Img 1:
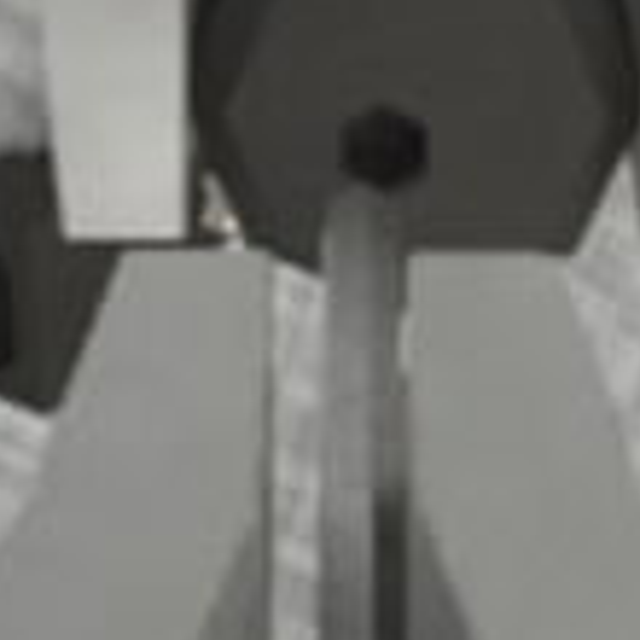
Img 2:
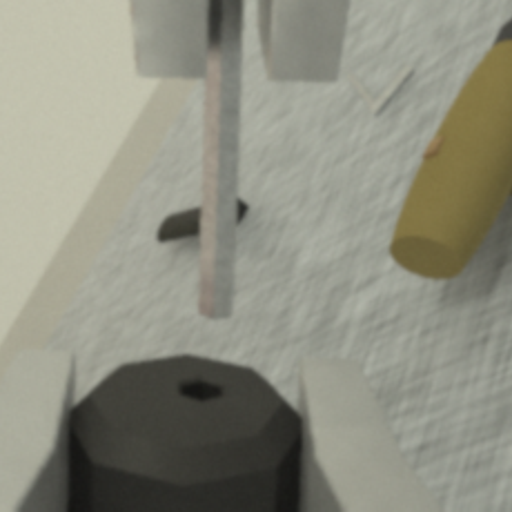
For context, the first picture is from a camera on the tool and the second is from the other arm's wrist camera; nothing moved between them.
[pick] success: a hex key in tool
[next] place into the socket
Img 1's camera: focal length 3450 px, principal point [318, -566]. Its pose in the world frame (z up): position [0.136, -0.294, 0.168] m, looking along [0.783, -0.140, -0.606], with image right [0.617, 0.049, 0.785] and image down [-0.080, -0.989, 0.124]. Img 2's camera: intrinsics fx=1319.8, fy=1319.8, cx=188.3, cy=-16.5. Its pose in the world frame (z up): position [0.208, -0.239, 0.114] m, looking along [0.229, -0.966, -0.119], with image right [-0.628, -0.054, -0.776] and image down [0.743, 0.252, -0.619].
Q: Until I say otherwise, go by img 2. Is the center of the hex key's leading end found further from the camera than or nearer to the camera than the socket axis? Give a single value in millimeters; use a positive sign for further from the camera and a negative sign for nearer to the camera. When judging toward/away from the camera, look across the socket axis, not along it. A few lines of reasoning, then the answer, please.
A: Img 2: tip at [216, 312], socket at [201, 388]
Img 1: tip at [361, 217], socket at [384, 152]
Let g be the gap along the axis, d the offset away from img 2's camera, and s the offset to the right in img 2
s ≈ 1.1 mm
In img 2 it looks 6.8 mm out along the axis: 0.89 g + 0.46 d = 6.8
In img 1 it looks 2.9 mm out along the axis: 0.41 g + 0.91 d - 0.04 s = 2.9
Solving: g = 7.8 mm, d = -0.3 mm
Answer: -0.3
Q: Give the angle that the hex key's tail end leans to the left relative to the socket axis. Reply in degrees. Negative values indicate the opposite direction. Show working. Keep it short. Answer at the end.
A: Tip at [216, 312]
20 mm back along its center line: [222, 104]
If it were straight, that would be at [222, 104]
The difference has a component of 0.0 px to the left
At about 11.09 px/mm, that's 0.0 / 11.09 = 0.0 mm
Its tail end leans asin(0.0 / 20) = 0° that way
Answer: 0
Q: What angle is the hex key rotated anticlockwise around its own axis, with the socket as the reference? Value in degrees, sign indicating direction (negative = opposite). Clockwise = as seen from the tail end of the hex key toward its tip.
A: -10
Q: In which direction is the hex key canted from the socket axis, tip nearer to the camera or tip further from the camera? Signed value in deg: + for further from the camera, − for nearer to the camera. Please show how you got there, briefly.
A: If it were straight, the hex key would be seen about 66° from end-on
It's seen about 66° from end-on
Its tail end leans 66 - 66 = 0°
Answer: 0
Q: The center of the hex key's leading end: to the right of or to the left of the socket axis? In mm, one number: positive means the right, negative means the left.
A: 1.1
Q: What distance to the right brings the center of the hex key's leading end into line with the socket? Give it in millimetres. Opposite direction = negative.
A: -1.1
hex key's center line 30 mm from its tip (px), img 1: [362, 575]
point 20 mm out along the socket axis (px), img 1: [388, 353]
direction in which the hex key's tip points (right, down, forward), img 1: [0.01, -0.21, 0.98]
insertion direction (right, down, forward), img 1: [0.01, -0.21, 0.98]
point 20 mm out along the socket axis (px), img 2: [207, 185]
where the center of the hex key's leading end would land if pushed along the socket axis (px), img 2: [213, 390]
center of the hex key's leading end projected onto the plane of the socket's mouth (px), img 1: [361, 146]
